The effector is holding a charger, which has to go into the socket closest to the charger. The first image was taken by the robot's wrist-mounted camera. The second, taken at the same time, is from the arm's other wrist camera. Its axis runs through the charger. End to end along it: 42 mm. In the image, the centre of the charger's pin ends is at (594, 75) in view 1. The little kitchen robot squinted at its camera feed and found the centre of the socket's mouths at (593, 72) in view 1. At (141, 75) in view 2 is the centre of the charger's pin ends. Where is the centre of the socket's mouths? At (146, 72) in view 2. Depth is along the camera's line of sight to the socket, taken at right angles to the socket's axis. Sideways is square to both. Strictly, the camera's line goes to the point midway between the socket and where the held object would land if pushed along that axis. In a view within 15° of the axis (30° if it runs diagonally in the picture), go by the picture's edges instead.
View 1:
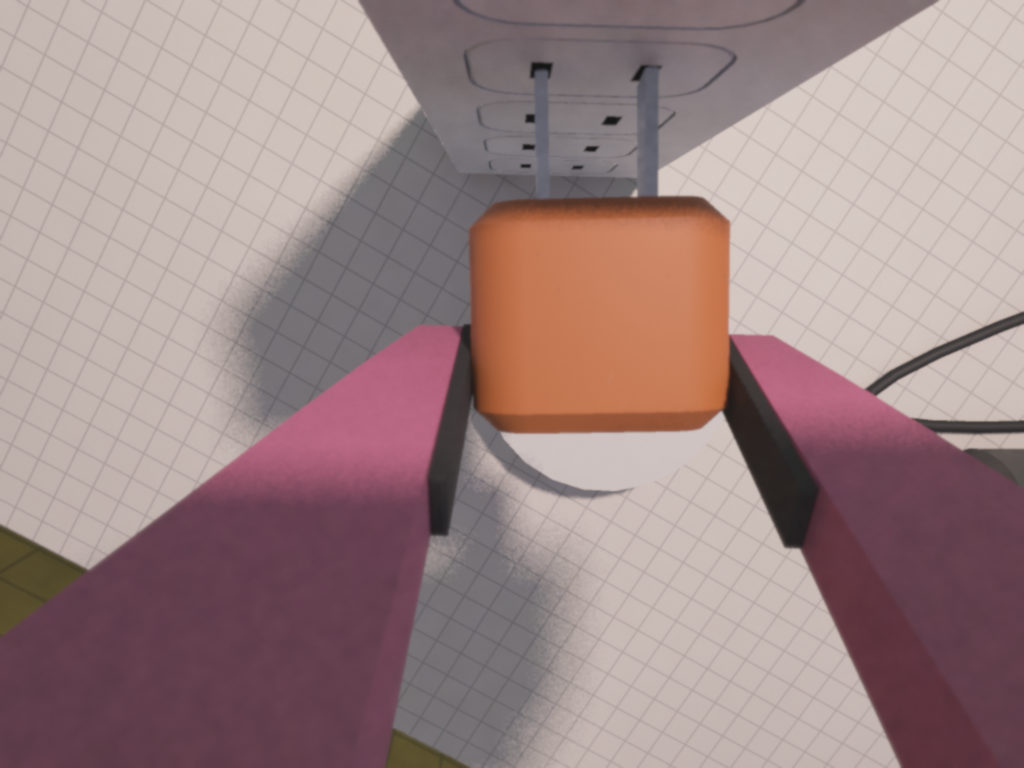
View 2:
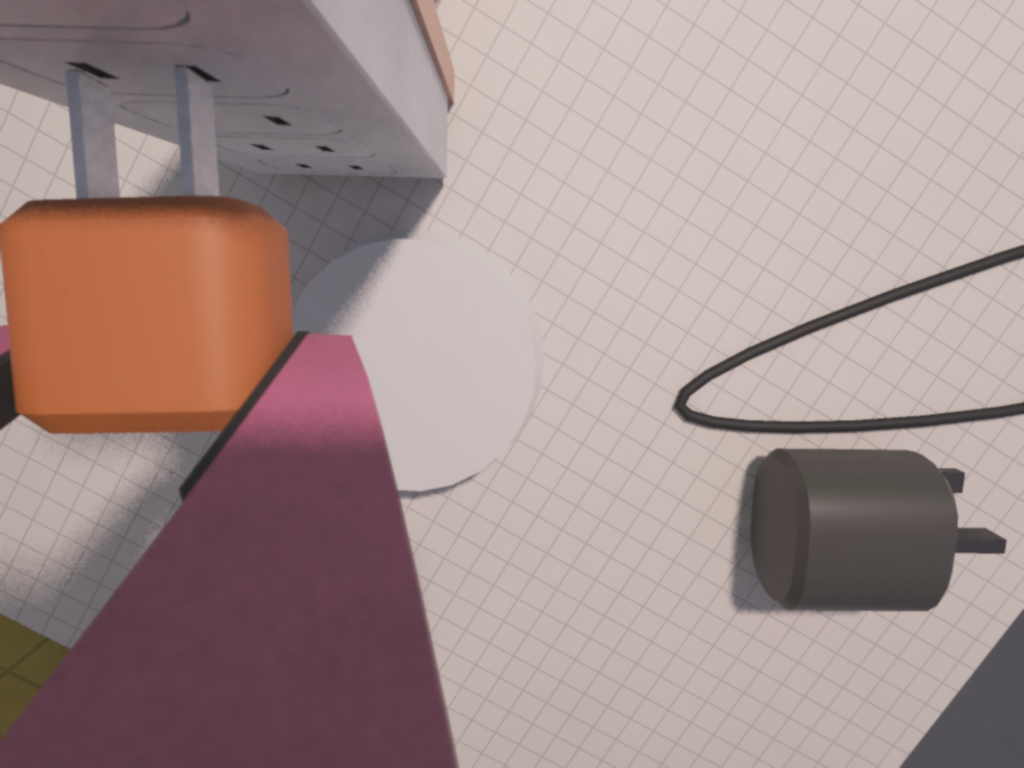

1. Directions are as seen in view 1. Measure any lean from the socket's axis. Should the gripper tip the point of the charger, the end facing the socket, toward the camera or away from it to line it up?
Toward the camera
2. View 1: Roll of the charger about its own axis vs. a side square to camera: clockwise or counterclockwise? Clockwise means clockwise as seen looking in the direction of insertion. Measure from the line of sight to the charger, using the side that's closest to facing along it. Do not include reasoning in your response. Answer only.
Clockwise
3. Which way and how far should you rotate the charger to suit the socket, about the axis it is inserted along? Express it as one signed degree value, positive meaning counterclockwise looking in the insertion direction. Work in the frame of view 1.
-1.7°
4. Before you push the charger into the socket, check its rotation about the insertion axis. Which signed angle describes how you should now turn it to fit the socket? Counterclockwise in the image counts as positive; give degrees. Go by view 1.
-1.7°
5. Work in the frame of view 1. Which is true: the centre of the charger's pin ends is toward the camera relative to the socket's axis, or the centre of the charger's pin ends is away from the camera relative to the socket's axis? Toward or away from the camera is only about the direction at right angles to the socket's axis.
Toward
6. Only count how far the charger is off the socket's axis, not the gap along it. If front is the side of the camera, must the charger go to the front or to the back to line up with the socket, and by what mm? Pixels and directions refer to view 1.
To the back, 1.2 mm.
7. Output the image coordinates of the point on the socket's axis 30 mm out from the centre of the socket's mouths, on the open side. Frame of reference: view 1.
(582, 320)
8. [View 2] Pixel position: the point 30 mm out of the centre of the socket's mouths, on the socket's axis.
(162, 320)
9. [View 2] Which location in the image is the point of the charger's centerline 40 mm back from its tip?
(166, 407)
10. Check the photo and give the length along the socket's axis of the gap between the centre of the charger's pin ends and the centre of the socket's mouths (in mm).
0.7 mm
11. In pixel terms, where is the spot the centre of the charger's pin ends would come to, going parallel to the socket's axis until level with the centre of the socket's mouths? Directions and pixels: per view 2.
(140, 69)
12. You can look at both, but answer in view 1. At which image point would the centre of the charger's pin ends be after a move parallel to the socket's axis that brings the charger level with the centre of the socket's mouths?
(594, 69)
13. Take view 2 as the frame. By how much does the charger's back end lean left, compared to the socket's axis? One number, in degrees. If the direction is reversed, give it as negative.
-0.4
